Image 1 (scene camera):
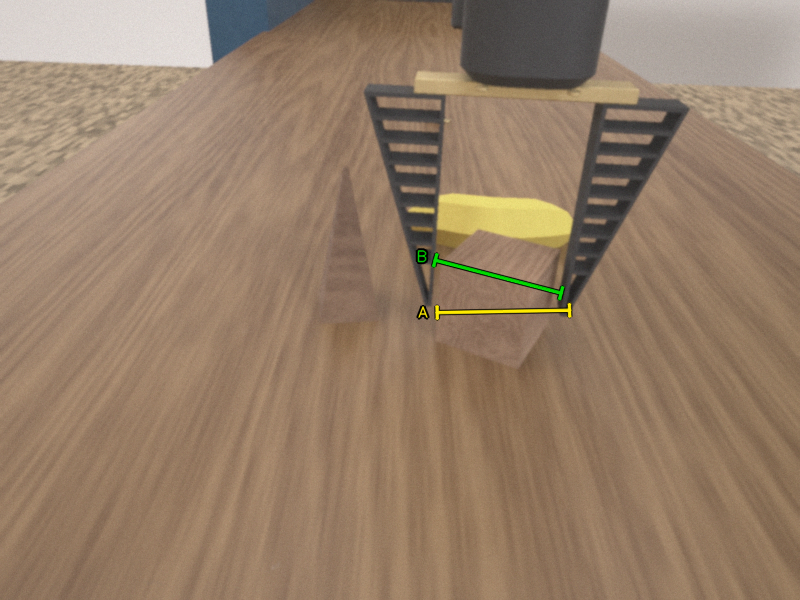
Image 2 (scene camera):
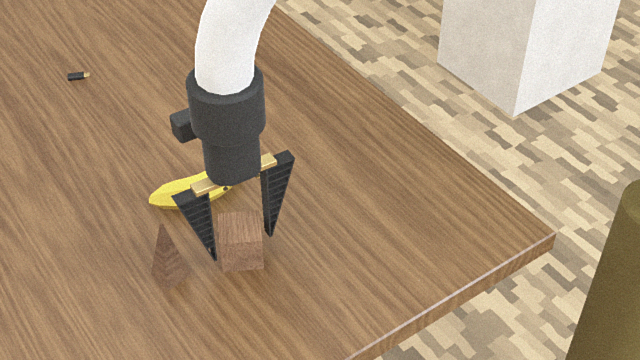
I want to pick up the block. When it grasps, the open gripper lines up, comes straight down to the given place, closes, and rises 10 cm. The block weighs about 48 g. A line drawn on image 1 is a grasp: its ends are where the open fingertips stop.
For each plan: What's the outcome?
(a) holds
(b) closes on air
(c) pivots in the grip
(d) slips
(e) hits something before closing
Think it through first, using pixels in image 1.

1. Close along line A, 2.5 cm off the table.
Open fingertips: (437, 312) and (569, 310)
Way in: clear.
The fingers overlap it by 1.8 cm from their tips.
They meet a corner or a slope.
That's too steep for friction to hold.
Answer: d
